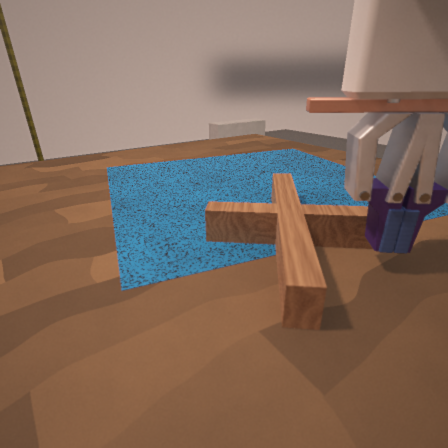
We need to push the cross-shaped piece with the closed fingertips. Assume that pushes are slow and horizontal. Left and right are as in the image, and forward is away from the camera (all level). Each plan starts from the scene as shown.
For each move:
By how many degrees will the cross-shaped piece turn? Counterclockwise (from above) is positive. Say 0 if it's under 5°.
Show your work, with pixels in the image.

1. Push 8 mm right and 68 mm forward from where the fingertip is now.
Center of mass: [288, 224]
Path: [386, 243] to [352, 199]
Looking along the push, its line passes 52 mm right of the center of mass.
Pushing on the right turns it counterclockwise.
Answer: 42

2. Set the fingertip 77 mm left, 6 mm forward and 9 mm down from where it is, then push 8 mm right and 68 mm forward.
Center of mass: [288, 224]
Path: [247, 252] to [251, 208]
Looking along the push, its line passes 25 mm left of the center of mass.
Pushing on the left turns it clockwise.
Answer: -32

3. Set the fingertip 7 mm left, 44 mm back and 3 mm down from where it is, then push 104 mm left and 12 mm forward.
Center of mass: [288, 224]
Path: [418, 301] to [180, 286]
Looking along the push, its line passes 70 mm left of the center of mass.
Pushing on the left turns it clockwise.
Answer: -41

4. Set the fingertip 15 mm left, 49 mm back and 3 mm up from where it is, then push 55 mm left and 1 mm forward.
Center of mass: [288, 224]
Path: [410, 298] to [273, 299]
Looking along the push, its line passes 80 mm left of the center of mass.
Pushing on the left turns it clockwise.
Answer: -18

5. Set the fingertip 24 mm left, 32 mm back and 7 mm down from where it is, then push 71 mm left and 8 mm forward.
Center of mass: [288, 224]
Path: [364, 291] to [215, 282]
Looking along the push, its line passes 60 mm left of the center of mass.
Pushing on the left turns it clockwise.
Answer: -37
